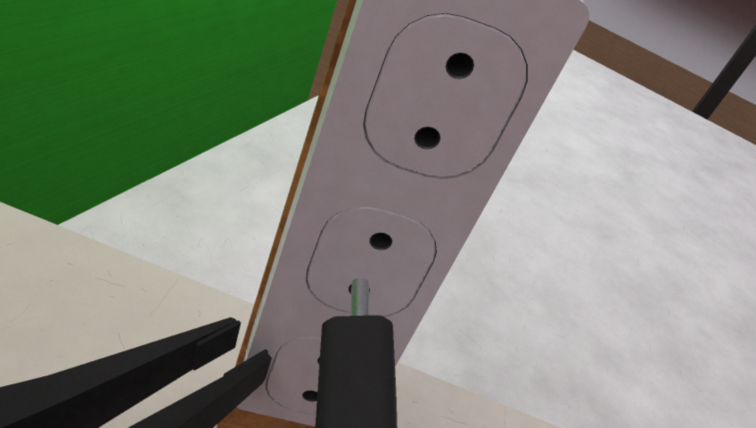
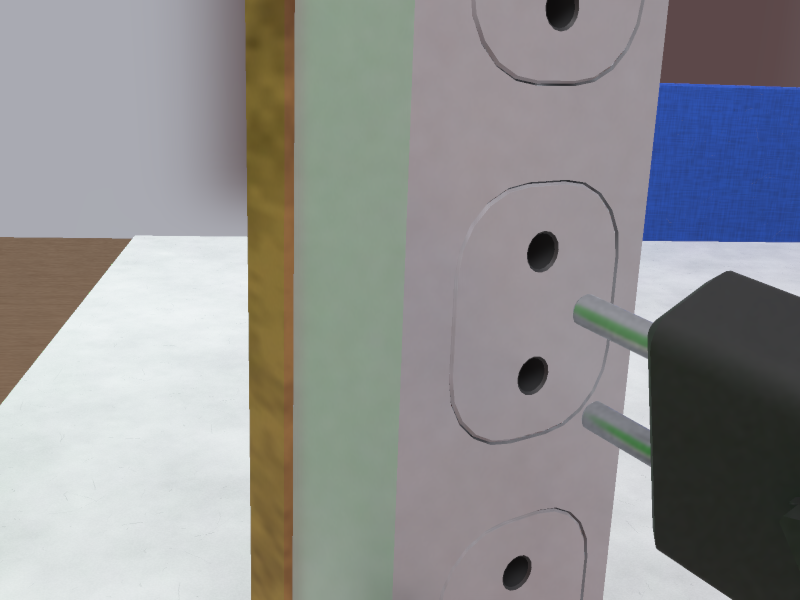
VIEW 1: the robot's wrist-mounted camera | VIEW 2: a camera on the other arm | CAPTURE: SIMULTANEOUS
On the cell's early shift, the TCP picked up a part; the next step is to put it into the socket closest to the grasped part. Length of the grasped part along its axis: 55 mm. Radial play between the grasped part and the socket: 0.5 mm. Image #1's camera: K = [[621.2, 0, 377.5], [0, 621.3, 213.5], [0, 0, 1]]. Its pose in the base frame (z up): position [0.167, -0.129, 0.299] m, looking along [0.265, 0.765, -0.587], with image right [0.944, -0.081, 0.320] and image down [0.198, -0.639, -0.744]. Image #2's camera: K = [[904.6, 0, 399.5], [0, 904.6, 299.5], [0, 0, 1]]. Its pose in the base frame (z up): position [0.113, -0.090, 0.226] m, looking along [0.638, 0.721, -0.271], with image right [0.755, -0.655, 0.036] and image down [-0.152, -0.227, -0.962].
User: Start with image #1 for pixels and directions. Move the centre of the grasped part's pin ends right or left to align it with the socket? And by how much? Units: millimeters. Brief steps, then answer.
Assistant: Tip at (362,303), socket at (369,266)
Gap along the axis ≈ 10.3 mm
Pushed straight in, it lands at (364,276)
Its miss has a component of 4.1 px left
Scale that way ≈ 3.63 px/mm
Offset = 4.1 / 3.63 = 1.1 mm
Answer: right, 1.1 mm
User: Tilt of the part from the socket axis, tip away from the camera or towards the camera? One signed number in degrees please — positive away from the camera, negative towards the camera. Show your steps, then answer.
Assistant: Tip at (362,303)
30 mm back along its center line: (361,410)
If it were straight, that would be at (354,399)
The difference has a component of 11.8 px away from the camera
At about 2.64 px/mm, that's 11.8 / 2.64 = 4.5 mm
Its tail end leans asin(4.5 / 30) = 9° that way, so its tip points towards the camera
Answer: -9
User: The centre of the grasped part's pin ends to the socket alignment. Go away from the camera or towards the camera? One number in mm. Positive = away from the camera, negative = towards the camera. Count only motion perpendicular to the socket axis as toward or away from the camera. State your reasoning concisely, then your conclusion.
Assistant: Image #1: tip at (362,303), socket at (369,266)
Image #2: tip at (585,362), socket at (537,315)
Let g be the gap along the axis, d the offset away from image #1's camera, and s the offset to the right in image #1
s ≈ -1.1 mm
In image #1 it looks 9.9 mm out along the axis: 0.67 g + 0.74 d = 9.9
In image #2 it looks 3.8 mm across the axis (down is positive): 0.79 d - 0.61 s = 3.8
Solving: g = 10.4 mm, d = 4.0 mm
Answer: -4.0
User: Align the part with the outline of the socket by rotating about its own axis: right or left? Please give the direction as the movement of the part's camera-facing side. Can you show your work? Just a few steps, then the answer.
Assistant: Across its tip, its midline runs from (354,303) to (370,303)
Matched to the socket, that would run from (355,302) to (370,305)
So it's rolled about 21° left
Answer: right
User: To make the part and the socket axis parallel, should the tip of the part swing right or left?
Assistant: right
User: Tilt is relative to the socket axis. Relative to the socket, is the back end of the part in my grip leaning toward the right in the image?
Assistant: Yes
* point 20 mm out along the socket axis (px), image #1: (365,320)
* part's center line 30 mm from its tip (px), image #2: (783,467)
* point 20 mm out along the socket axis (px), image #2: (642,354)
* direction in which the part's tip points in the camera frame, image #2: [-0.62, -0.35, 0.70]
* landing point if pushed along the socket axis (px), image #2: (535,341)
